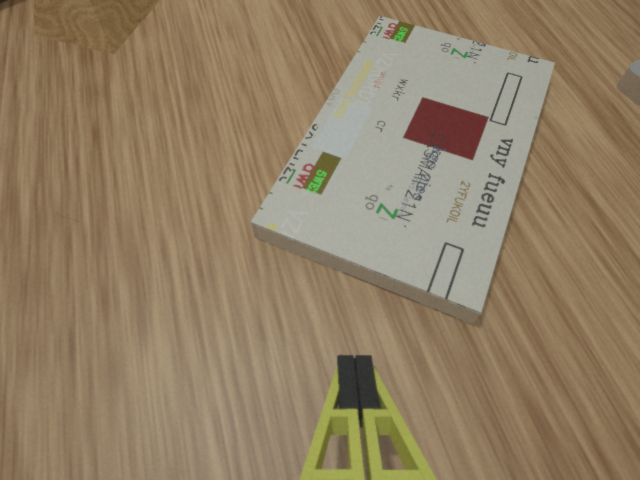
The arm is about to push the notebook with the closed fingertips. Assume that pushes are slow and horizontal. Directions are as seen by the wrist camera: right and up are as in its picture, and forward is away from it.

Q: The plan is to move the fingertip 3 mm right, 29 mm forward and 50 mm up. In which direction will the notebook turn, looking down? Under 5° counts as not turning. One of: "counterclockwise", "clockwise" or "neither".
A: clockwise

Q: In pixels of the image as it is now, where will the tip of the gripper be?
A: [355, 215]

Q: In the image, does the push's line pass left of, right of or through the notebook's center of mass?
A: Left of it

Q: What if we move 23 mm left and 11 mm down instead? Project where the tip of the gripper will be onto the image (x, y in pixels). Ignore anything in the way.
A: [285, 398]
